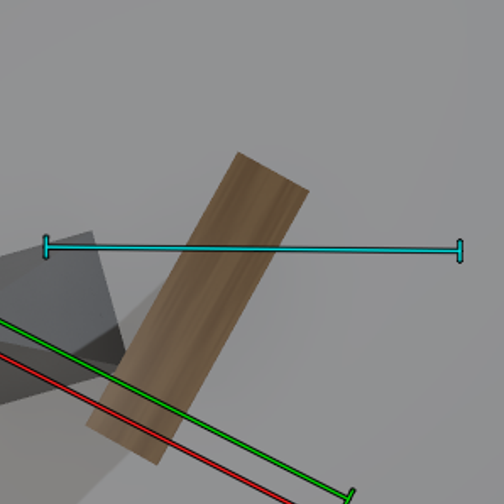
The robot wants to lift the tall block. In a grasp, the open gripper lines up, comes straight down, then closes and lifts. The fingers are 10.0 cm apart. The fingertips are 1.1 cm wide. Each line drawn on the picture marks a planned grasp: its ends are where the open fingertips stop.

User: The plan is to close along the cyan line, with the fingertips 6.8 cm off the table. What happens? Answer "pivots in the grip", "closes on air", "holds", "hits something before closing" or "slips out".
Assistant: holds
